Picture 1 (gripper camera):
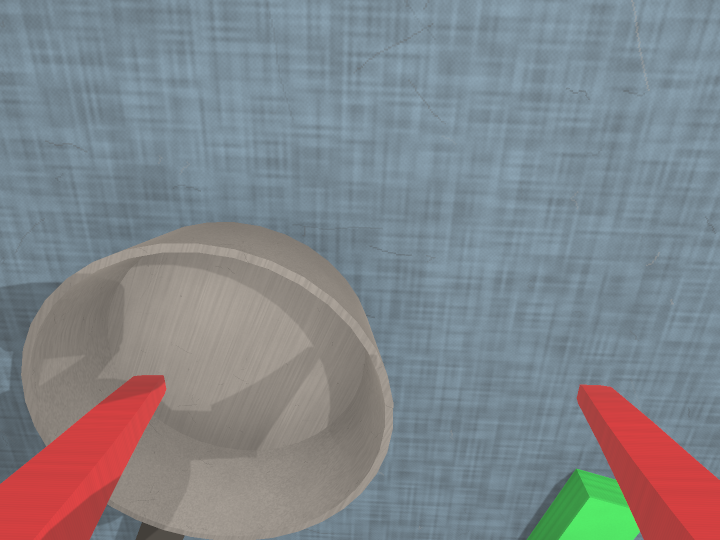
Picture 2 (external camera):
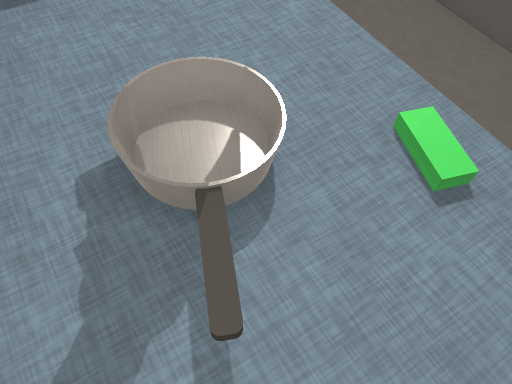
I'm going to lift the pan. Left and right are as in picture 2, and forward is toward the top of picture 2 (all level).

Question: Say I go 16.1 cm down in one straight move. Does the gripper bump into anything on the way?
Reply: Yes
